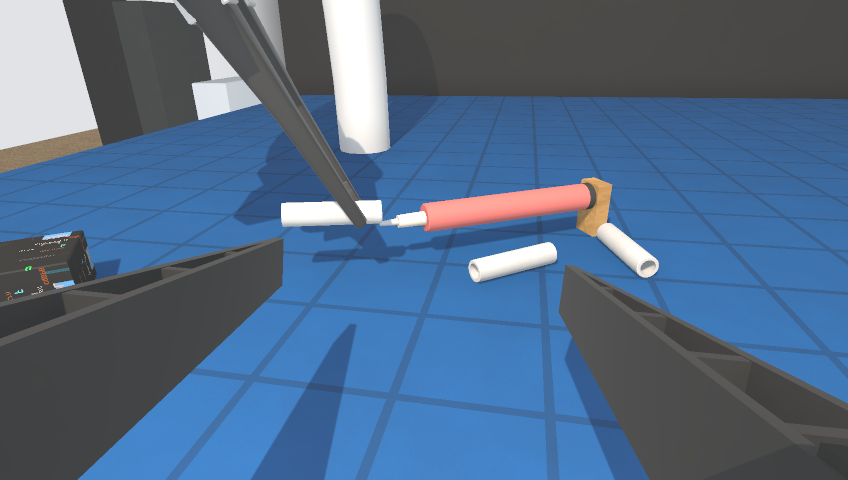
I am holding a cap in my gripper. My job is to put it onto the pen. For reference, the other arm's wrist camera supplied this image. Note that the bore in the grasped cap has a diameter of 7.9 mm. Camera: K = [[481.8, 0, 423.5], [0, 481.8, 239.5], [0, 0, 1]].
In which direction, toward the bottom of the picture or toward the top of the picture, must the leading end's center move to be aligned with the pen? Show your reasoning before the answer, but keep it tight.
Leading end at (381, 211), pen at (379, 224)
Gap along the axis ≈ 1.1 mm
Pushed straight on, it lands at (383, 211)
Its miss has a component of 11.8 px toward the top of the picture
Scale that way ≈ 2.0 px/mm
Offset = 11.8 / 2.0 = 5.9 mm
So: down
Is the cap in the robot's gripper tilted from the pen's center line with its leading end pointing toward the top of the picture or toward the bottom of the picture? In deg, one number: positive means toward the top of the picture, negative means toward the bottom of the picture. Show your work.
Leading end at (381, 211)
30 mm back along its center line: (318, 213)
If it were straight, that would be at (319, 219)
The difference has a component of 6.2 px toward the top of the picture
At about 2.12 px/mm, that's 6.2 / 2.12 = 2.9 mm
Its rear end leans asin(2.9 / 30) = 6° that way, so its leading end points toward the bottom of the picture
So: -6
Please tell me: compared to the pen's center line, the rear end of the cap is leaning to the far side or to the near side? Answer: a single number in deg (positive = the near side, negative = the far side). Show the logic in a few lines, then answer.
If it were straight, the cap would be seen about 77° from end-on
It's seen about 86° from end-on
Its rear end leans 86 - 77 = 9° to the far side, so its leading end points to the near side
So: -9
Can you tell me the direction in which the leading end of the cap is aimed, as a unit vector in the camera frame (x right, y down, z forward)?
[0.99, -0.04, 0.15]
